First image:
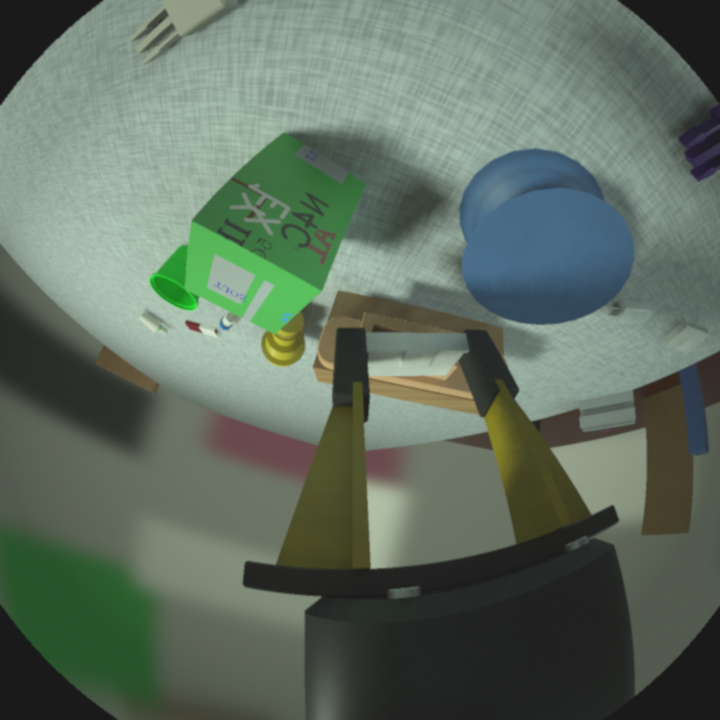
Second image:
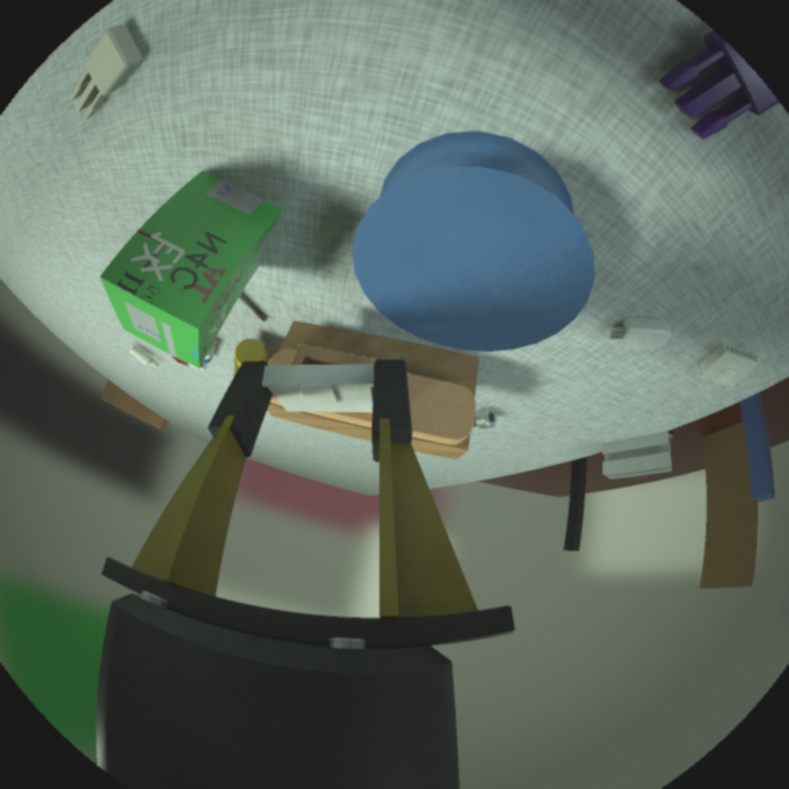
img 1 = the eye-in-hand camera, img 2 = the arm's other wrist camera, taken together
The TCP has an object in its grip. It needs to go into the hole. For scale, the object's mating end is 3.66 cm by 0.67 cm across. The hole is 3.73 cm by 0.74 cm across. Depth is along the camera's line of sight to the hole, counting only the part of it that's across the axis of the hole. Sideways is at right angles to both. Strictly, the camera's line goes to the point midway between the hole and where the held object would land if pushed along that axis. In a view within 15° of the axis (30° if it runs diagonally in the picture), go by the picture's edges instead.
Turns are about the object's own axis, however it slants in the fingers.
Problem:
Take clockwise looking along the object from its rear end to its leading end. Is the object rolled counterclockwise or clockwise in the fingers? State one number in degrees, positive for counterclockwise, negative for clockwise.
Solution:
0
